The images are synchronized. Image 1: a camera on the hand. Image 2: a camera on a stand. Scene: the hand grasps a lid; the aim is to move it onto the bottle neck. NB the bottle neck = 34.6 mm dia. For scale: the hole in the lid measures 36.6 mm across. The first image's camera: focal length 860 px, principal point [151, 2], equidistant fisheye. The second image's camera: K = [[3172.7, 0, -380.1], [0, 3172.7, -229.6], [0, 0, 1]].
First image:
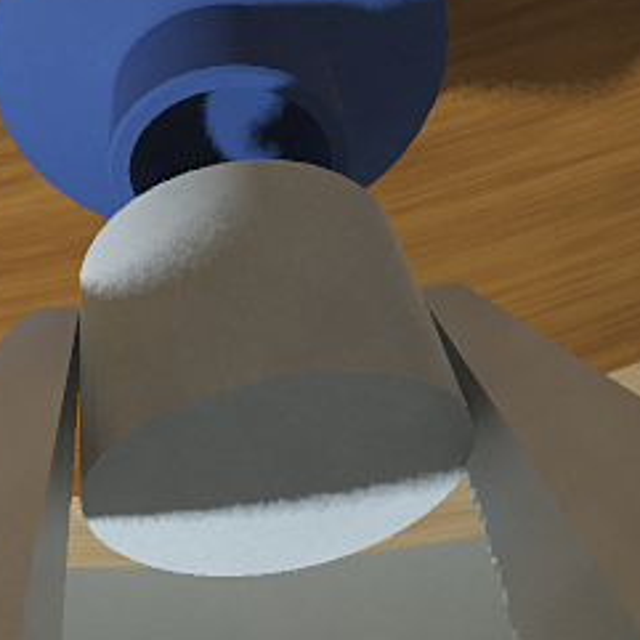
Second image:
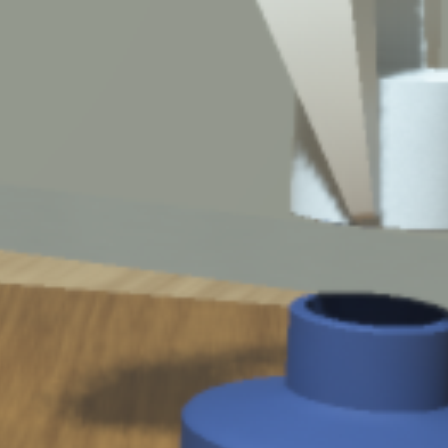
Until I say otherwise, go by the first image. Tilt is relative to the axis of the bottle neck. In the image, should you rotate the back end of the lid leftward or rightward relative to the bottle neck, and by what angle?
Leftward, 4°

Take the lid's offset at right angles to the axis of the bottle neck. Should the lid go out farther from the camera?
No

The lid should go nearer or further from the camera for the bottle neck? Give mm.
Nearer, 1.9 mm.
